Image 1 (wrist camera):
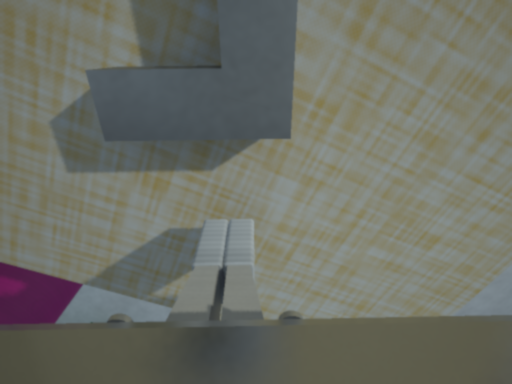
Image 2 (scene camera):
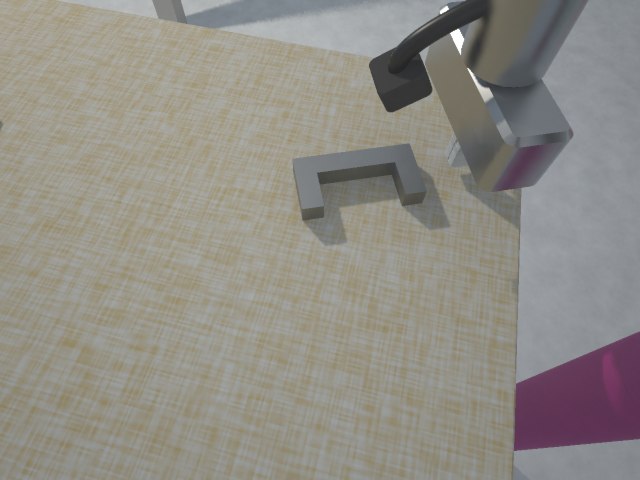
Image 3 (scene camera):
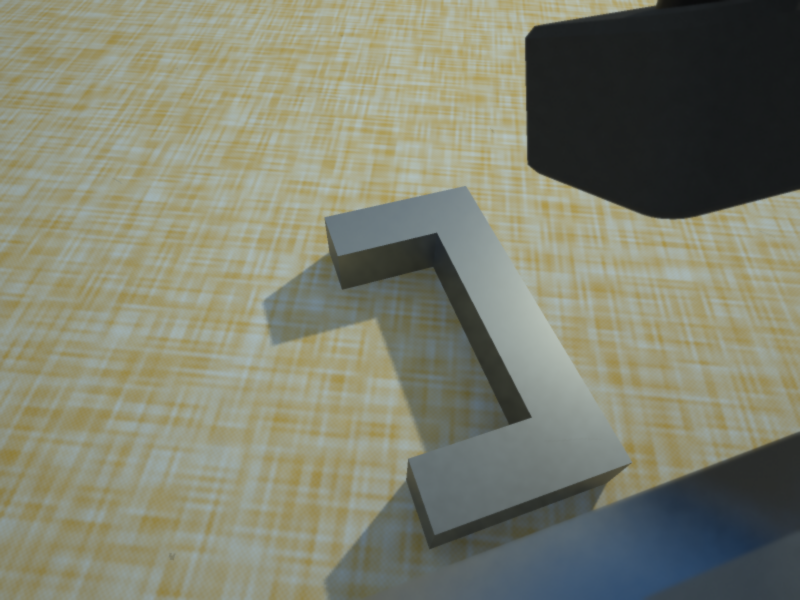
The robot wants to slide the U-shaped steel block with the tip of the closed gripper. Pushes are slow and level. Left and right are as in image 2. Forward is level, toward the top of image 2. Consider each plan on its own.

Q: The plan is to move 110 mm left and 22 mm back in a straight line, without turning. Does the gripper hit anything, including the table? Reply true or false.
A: true

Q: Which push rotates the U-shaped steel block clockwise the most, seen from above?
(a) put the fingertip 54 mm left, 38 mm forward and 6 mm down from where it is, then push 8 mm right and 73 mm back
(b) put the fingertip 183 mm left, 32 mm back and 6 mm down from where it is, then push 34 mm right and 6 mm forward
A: (a)

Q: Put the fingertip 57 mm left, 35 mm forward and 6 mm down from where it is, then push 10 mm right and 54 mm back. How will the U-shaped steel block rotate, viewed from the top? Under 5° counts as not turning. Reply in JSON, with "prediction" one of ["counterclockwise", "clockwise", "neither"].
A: {"prediction": "clockwise"}

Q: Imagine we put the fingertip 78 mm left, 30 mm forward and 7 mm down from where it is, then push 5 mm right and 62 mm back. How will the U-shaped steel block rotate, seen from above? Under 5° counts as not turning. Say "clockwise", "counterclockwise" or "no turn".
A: clockwise

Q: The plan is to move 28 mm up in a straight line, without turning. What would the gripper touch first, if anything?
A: Nothing

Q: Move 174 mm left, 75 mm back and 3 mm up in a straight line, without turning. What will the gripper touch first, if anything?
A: The U-shaped steel block

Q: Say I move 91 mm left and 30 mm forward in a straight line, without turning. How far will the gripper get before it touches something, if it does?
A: About 38 mm

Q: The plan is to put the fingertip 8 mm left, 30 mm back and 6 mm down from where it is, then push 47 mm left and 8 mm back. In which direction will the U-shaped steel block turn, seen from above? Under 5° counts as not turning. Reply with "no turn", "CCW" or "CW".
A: CW

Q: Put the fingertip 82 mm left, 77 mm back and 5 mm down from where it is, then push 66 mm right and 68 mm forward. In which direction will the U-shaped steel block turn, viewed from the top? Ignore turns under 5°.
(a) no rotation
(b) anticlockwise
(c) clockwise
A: b

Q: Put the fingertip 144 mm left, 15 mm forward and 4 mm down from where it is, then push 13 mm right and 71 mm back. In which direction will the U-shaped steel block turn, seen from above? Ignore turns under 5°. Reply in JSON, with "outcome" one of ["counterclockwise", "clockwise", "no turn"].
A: {"outcome": "counterclockwise"}

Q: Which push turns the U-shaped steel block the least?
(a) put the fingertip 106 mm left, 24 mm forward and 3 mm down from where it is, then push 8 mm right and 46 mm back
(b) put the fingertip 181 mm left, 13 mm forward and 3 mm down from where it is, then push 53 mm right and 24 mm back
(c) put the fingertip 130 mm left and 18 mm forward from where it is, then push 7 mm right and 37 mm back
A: (a)

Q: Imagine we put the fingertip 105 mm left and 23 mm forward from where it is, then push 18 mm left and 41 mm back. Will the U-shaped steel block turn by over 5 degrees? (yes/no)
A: yes

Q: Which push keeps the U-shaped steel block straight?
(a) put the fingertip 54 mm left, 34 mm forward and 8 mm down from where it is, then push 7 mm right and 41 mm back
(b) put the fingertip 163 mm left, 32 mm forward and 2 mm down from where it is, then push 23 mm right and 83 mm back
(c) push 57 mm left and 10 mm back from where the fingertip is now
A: (c)
